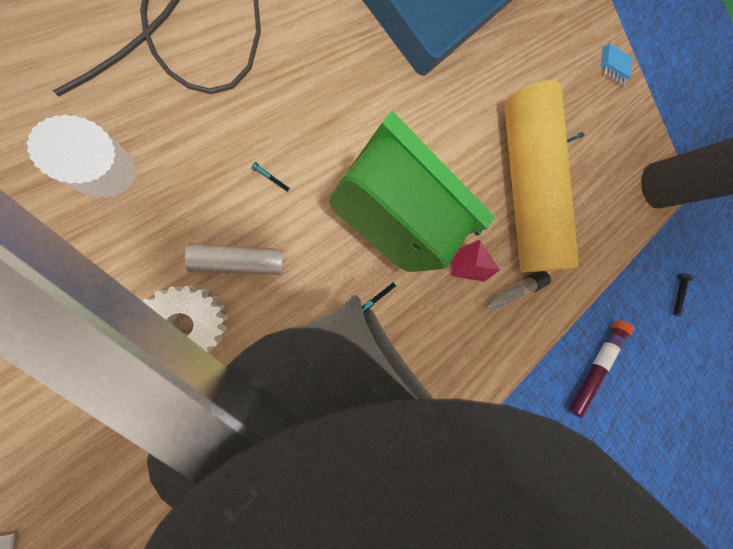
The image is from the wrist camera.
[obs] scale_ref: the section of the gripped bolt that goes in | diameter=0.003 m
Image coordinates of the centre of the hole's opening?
(416, 247)
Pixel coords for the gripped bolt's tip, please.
(394, 283)
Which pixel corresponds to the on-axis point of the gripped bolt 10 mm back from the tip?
(376, 298)
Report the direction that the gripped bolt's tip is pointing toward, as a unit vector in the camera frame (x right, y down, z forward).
[0.78, -0.63, 0.00]
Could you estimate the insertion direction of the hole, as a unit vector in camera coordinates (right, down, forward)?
[0.58, -0.78, 0.23]
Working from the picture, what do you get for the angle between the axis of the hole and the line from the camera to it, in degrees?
67
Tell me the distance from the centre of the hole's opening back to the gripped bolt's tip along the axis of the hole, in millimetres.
21.7
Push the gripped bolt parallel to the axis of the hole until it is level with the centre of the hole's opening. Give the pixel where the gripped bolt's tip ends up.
(422, 244)
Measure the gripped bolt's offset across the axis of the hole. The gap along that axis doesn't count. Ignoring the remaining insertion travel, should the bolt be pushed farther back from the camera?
Yes.
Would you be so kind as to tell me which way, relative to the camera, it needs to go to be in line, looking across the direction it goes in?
Away from the camera
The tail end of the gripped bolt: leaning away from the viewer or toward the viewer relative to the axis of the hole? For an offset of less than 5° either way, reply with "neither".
Away
